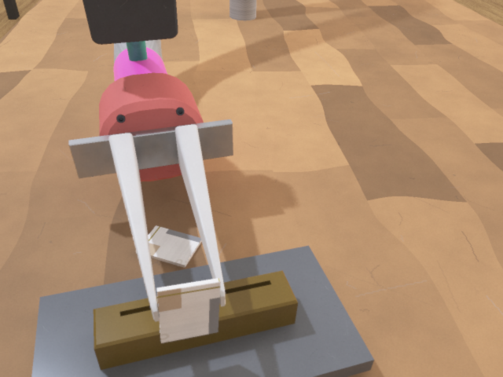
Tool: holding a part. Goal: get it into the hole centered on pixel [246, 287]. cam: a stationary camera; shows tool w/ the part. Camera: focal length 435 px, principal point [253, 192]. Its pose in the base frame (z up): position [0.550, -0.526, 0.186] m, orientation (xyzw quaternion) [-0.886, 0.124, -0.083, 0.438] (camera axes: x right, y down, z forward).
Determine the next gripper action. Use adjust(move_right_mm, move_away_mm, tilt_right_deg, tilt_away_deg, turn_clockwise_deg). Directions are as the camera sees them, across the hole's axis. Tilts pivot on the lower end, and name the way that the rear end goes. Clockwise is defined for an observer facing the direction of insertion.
adjust(25.6, 26.0, -2, 0, -1)
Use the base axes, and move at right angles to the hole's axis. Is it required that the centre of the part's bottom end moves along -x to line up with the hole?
no
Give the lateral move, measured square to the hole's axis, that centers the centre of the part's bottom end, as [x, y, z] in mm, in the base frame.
[30.7, 19.6, 0.0]
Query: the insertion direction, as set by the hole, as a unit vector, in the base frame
[0.00, 0.00, -1.00]
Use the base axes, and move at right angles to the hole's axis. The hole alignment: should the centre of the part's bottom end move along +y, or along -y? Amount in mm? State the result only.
+y, 20 mm
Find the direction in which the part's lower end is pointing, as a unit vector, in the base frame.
[-0.04, 0.00, -1.00]
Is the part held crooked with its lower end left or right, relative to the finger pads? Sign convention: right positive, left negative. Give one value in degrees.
-4
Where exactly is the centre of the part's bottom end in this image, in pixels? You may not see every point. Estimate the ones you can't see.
[189, 335]
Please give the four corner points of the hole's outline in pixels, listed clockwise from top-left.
[220, 290], [269, 280], [271, 284], [221, 294]
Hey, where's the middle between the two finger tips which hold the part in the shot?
[190, 308]
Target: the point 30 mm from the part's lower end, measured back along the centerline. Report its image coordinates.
[189, 288]
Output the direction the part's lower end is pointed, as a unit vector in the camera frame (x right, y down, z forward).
[-0.08, 0.80, 0.59]
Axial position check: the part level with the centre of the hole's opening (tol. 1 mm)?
yes
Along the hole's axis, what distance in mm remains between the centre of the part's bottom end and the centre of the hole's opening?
1 mm
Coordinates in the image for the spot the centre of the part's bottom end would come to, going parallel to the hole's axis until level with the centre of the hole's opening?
[189, 336]
